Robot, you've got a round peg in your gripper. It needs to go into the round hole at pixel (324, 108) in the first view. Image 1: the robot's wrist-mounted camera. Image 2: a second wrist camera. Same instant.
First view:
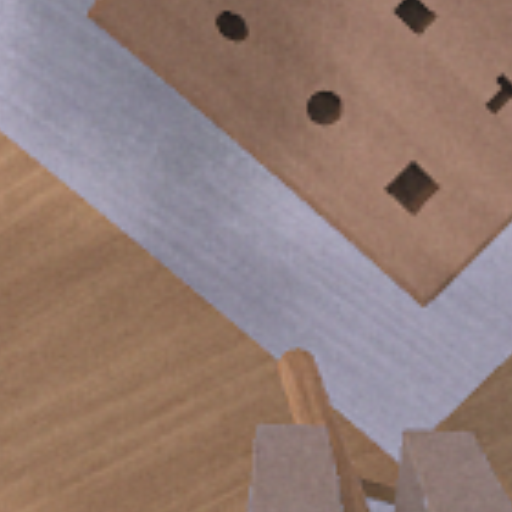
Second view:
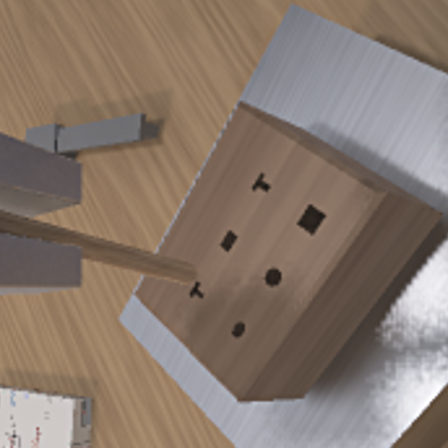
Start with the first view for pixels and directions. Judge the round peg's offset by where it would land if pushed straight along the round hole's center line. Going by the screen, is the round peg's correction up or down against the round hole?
The correction is up on the screen.

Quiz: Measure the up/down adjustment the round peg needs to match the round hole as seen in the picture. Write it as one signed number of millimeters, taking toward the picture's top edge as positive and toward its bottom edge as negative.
+18 mm

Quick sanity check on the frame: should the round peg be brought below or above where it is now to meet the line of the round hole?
Above

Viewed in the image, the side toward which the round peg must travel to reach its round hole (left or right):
Right

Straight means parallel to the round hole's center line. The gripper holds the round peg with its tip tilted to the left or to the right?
The tip is tilted to the left.

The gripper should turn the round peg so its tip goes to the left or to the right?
So the tip goes to the right.
